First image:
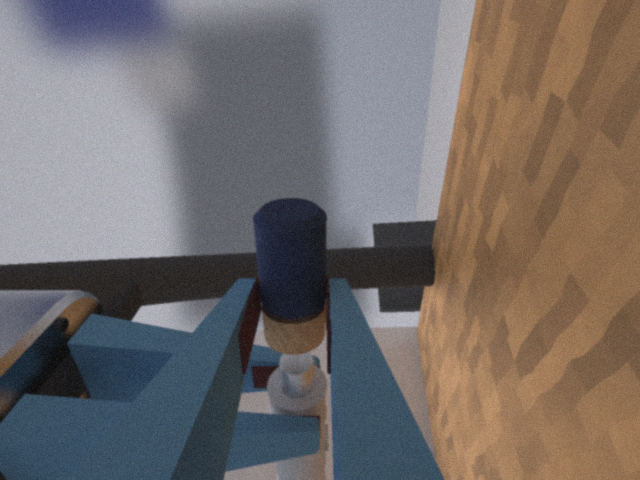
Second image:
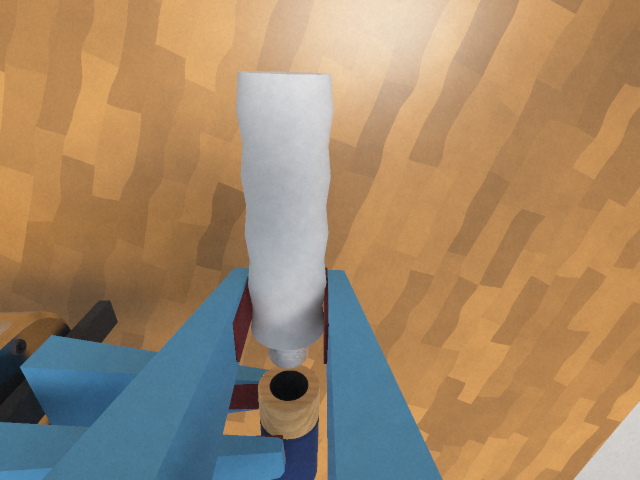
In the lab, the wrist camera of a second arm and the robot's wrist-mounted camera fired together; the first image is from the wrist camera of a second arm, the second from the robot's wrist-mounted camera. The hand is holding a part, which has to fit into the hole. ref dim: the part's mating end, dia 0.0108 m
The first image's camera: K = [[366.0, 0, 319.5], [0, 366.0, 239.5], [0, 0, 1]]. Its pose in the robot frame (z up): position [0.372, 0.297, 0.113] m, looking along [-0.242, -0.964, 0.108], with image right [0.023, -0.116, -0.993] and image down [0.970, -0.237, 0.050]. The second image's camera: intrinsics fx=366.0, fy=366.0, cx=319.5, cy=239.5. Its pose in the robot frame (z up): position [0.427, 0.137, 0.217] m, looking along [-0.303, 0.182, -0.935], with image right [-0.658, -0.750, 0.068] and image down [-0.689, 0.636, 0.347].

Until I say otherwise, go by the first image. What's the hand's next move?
It's lined up and straight, so slide it straight in.
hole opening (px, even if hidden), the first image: (295, 332)
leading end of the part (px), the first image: (296, 361)
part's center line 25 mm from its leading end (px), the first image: (298, 414)
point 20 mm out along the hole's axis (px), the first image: (297, 380)
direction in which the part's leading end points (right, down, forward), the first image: [0.00, -0.88, -0.48]
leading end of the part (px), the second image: (288, 354)
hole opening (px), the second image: (289, 384)
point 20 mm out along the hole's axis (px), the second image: (288, 329)
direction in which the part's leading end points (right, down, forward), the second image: [-0.03, 0.90, 0.43]
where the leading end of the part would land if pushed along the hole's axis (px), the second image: (289, 384)
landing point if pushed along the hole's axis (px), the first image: (295, 332)
